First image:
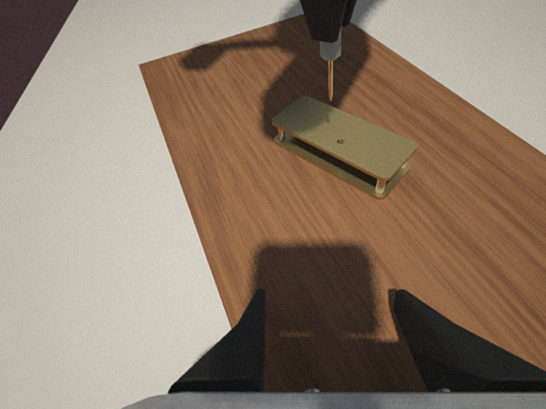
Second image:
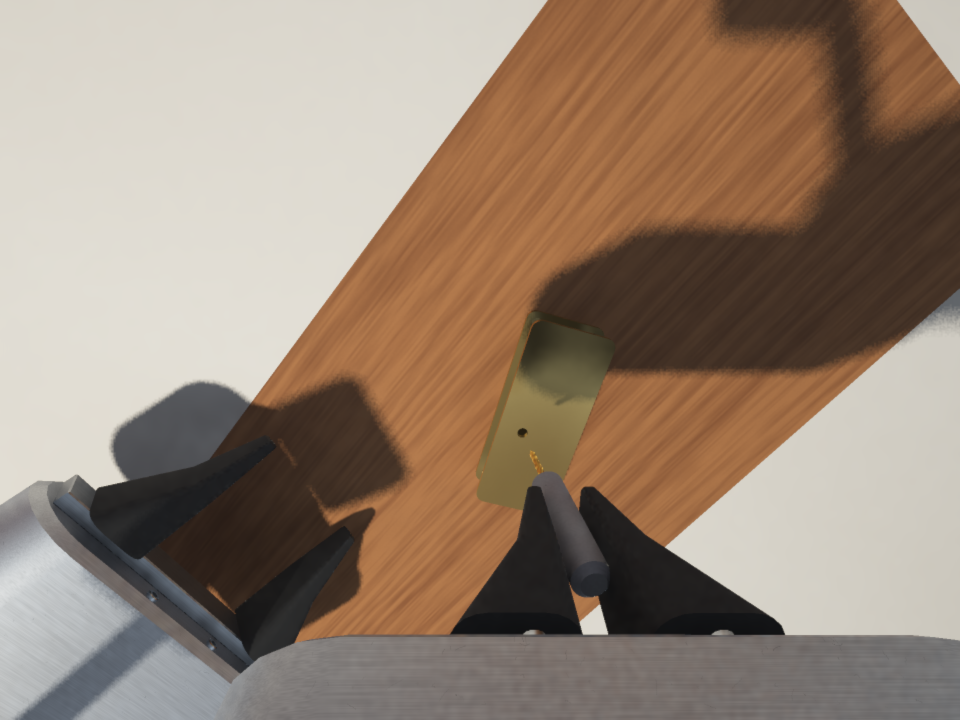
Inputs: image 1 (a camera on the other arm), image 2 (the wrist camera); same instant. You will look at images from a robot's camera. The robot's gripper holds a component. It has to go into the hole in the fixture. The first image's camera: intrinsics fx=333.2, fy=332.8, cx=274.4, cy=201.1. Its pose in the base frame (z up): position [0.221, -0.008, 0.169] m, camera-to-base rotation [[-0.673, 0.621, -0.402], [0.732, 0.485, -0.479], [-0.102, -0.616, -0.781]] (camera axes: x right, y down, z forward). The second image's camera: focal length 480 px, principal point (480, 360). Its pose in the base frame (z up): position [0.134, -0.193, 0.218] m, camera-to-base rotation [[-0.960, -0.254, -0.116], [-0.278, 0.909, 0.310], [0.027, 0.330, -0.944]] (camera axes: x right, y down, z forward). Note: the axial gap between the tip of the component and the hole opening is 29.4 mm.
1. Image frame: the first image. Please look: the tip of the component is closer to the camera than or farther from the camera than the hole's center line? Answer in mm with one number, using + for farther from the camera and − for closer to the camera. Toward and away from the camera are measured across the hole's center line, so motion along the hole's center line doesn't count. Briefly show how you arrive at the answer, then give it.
The first image: tip at (330, 101), hole at (340, 141)
The second image: tip at (530, 450), hole at (522, 432)
Let g be the gap along the axis, d the offset away from the first image's camera, and s the offset to the right in the first image
s ≈ -7.3 mm
In the first image it looks 23.2 mm out along the axis: 0.75 g + 0.67 d + 0.01 s = 23.2
In the second image it looks 1.6 mm across the axis (right is positive): 1.0 d + 0.08 s = 1.6
Solving: g = 29.1 mm, d = 2.2 mm
So: +2.2
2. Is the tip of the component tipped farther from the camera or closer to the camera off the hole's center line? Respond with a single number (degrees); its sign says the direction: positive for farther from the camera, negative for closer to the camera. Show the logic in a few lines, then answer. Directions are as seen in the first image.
If it were straight, the component would be seen about 55° from end-on
It's seen about 60° from end-on
Its rear end leans 60 - 55 = 5° farther from the camera, so its tip points closer to the camera
So: -5
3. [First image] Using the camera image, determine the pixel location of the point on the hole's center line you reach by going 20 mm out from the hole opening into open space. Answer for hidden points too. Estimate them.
(342, 116)
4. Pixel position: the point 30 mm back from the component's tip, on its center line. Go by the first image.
(330, 49)
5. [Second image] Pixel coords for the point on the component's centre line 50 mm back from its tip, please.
(565, 524)
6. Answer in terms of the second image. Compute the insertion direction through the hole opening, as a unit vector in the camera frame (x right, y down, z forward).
[-0.03, -0.33, 0.94]
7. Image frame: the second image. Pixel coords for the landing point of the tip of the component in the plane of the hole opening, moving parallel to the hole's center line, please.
(522, 418)
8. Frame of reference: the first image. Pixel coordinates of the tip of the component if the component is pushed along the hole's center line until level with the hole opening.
(329, 139)
